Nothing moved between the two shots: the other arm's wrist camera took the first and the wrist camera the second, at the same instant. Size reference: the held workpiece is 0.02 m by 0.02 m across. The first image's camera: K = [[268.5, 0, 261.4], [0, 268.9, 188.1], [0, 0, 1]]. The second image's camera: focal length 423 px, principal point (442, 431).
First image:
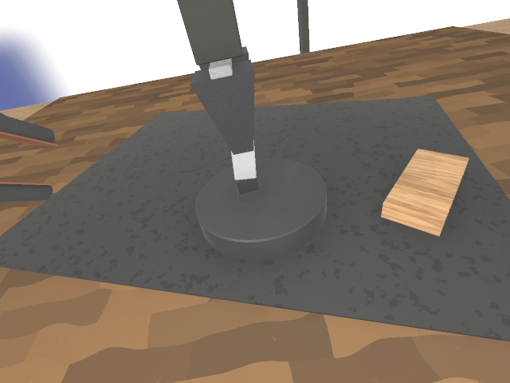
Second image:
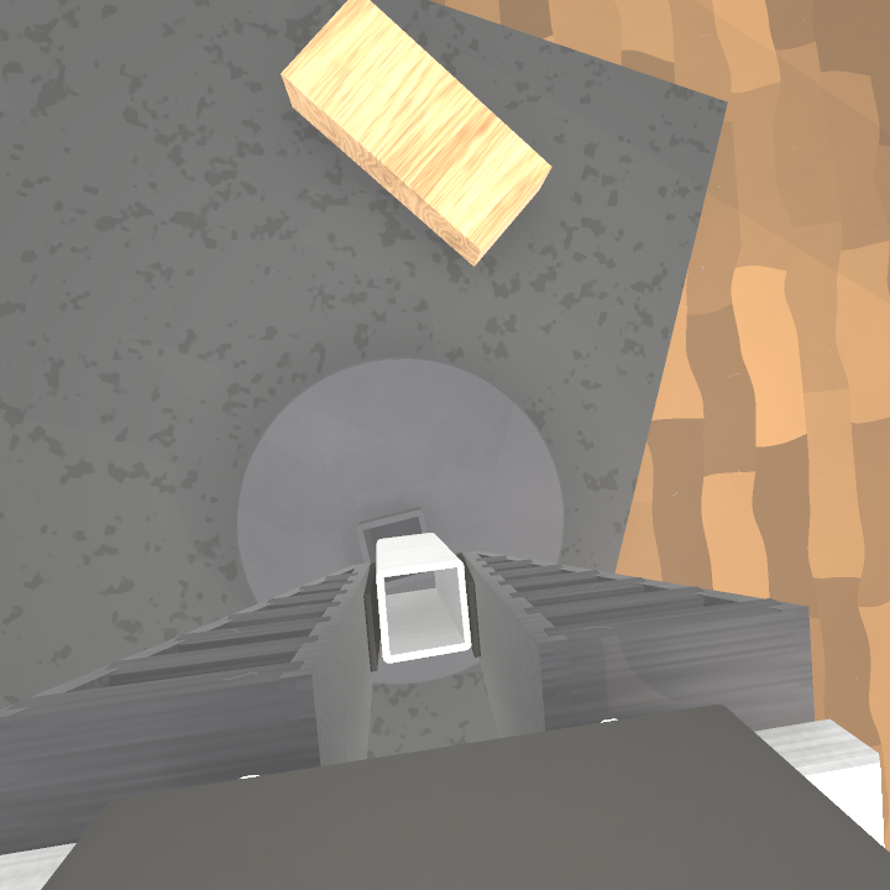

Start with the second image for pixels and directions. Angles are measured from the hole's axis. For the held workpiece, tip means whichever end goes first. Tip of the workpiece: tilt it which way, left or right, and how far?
4° to the right

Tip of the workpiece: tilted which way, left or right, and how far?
4° to the left

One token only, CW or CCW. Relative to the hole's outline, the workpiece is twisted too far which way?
CW

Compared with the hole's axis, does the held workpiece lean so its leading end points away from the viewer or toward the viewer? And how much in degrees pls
6° away

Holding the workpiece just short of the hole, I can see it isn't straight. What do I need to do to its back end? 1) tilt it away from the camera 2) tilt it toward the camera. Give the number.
1

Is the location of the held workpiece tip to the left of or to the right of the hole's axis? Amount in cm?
0.43 cm right
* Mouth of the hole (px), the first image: (248, 185)
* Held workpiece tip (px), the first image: (245, 172)
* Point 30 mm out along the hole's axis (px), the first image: (242, 160)
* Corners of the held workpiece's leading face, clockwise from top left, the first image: (234, 167), (254, 165), (256, 178), (234, 180)
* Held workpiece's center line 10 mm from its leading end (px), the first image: (244, 163)
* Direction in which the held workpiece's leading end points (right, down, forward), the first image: [0.04, 0.76, 0.65]
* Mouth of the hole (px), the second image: (397, 550)
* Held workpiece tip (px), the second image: (408, 565)
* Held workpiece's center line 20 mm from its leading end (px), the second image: (413, 580)
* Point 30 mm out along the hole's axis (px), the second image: (395, 578)
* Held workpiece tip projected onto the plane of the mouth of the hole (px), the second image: (408, 550)
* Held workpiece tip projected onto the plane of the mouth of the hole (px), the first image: (248, 188)

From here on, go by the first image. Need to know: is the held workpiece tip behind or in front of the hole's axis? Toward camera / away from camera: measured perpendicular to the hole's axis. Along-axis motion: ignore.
In front

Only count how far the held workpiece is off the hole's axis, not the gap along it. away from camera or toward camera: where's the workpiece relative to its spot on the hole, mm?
toward camera, 4.2 mm
